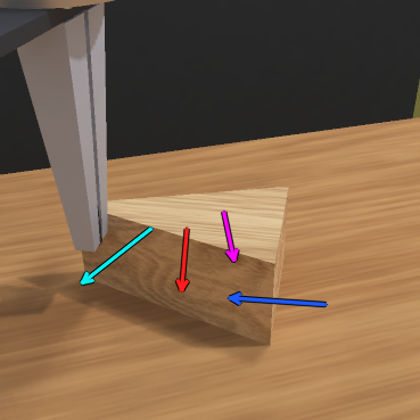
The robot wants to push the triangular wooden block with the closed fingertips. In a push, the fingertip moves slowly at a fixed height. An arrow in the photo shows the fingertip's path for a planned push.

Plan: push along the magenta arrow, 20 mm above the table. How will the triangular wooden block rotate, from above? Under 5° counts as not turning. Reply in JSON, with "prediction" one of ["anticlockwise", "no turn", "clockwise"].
{"prediction": "clockwise"}
